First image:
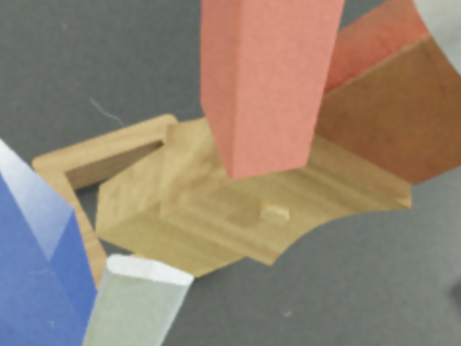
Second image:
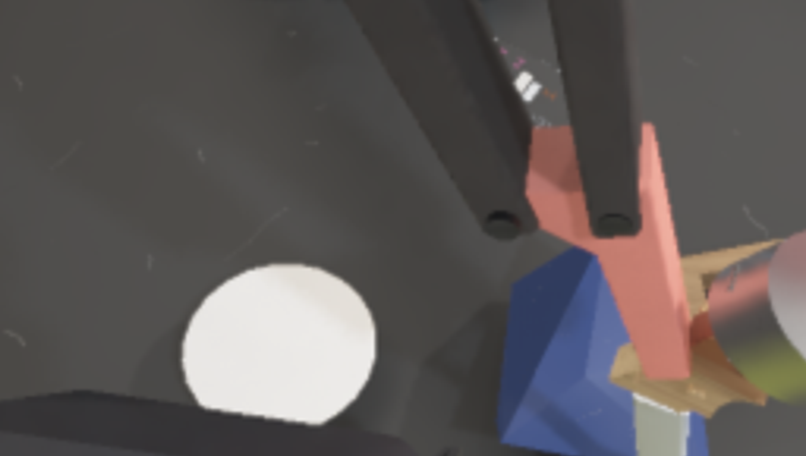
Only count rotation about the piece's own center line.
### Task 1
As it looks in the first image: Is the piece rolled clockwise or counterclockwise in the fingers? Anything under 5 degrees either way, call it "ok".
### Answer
Clockwise

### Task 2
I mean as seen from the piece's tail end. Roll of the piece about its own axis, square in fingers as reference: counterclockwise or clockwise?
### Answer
Clockwise

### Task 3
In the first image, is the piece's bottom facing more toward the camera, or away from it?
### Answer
Away

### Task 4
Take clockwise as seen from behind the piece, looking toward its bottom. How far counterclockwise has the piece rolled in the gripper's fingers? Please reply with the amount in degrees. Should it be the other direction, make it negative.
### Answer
-20

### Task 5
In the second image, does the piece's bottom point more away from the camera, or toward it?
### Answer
Away
